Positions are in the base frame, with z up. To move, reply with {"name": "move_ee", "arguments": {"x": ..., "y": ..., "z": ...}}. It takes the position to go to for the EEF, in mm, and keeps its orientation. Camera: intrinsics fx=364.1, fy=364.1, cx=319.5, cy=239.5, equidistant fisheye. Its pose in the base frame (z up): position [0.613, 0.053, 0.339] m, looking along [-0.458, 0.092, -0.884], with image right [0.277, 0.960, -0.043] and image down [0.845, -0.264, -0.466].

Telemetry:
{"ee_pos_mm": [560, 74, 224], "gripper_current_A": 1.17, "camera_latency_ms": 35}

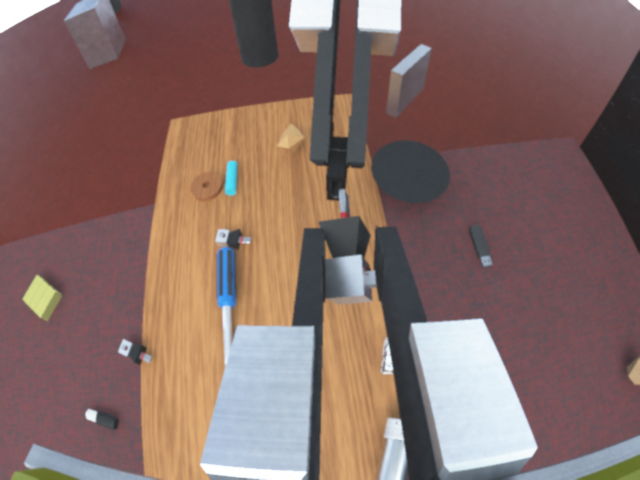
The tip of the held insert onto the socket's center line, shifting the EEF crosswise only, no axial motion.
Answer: {"name": "move_ee", "arguments": {"x": 559, "y": 71, "z": 224}}
